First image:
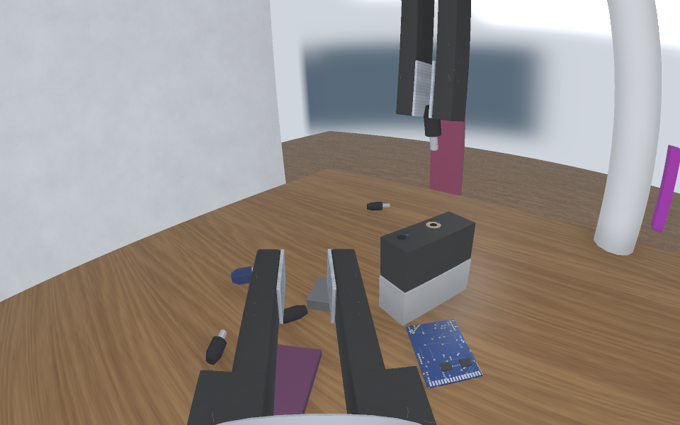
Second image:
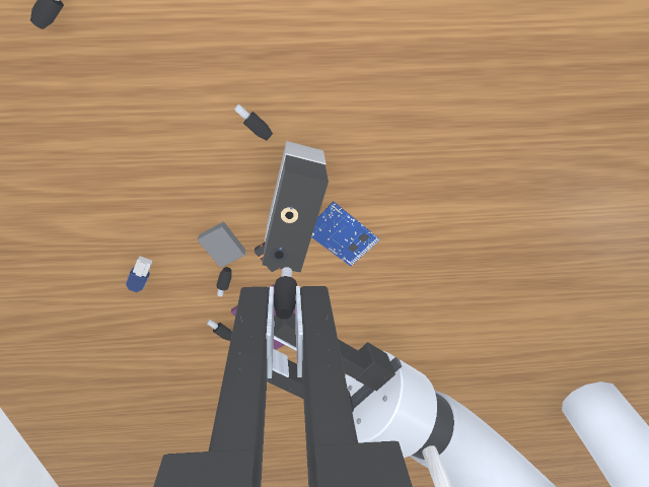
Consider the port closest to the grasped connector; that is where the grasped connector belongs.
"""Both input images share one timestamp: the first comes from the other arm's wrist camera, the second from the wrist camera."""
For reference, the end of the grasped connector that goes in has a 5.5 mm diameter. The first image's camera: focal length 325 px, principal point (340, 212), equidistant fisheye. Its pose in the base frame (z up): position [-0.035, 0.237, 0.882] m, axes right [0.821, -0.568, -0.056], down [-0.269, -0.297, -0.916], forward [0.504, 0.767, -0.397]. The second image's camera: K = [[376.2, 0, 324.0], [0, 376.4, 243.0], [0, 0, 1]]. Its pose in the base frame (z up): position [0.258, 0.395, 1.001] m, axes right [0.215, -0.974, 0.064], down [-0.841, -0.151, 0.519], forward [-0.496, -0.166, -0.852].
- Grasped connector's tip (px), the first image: (434, 150)
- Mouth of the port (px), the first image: (433, 224)
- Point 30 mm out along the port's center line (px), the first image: (435, 187)
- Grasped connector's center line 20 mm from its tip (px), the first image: (432, 122)
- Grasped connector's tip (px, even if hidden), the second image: (287, 269)
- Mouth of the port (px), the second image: (289, 215)
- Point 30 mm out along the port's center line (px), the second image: (288, 237)
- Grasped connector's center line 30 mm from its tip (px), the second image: (284, 311)
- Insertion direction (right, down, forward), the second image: [-0.06, -0.52, 0.85]
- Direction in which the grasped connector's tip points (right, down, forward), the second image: [-0.03, -0.62, 0.79]
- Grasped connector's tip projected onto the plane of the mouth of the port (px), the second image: (288, 219)
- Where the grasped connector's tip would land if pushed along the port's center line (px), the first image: (430, 226)

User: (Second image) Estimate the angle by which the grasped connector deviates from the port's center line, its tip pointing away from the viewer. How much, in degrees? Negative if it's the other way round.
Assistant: -7

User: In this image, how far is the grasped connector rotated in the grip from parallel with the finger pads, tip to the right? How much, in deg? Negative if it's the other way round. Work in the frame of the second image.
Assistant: 3

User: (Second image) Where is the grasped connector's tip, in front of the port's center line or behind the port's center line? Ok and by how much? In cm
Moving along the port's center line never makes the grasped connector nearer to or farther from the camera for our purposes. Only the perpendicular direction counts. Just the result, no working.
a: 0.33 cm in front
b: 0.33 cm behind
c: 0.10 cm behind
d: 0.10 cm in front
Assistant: b

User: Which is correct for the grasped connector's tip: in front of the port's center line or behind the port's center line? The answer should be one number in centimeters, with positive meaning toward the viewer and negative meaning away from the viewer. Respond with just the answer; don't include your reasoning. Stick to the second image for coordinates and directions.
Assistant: -0.33

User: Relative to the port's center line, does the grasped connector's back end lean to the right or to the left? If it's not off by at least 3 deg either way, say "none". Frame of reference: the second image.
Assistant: none

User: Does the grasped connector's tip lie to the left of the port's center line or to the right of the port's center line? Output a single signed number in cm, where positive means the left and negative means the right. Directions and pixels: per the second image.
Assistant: 0.03

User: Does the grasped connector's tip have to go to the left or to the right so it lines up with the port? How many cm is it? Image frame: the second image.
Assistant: Right, 0.03 cm

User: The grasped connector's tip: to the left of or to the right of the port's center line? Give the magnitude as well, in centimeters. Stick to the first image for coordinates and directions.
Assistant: Left, 0.20 cm

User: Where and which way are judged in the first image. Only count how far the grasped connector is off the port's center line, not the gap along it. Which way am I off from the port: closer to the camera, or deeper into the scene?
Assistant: Closer to the camera.
